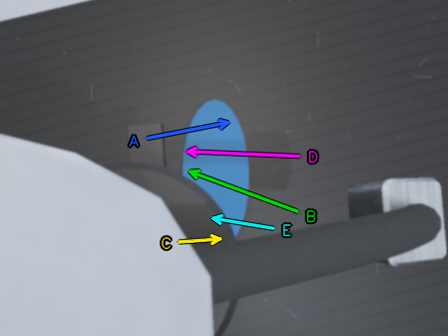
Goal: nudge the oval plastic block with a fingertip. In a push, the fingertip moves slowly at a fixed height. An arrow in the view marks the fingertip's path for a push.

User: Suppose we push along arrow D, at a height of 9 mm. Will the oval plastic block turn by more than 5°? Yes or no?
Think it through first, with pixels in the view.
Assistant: The push goes from (299, 156) to (188, 151).
In the view, it goes mostly left.
The center of mass is at (215, 175).
The push's line passes above the center of mass.
Pushing left, above the center of mass, turns it counterclockwise.
Answer: Yes
